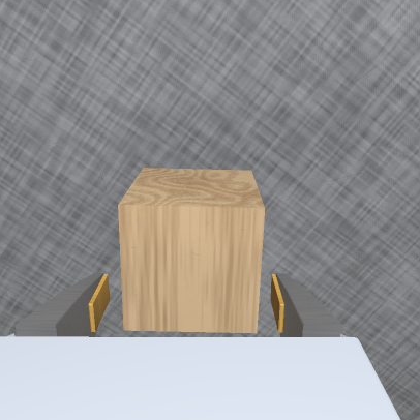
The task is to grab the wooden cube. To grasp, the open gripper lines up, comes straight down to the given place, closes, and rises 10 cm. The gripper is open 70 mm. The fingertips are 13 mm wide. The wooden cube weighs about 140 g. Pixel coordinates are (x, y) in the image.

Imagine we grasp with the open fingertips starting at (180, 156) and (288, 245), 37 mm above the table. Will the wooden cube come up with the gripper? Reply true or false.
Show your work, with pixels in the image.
Way in: clear.
The fingers overlap it by 25 mm from their tips.
They meet a corner or a slope.
That's too steep for friction to hold.
Answer: false
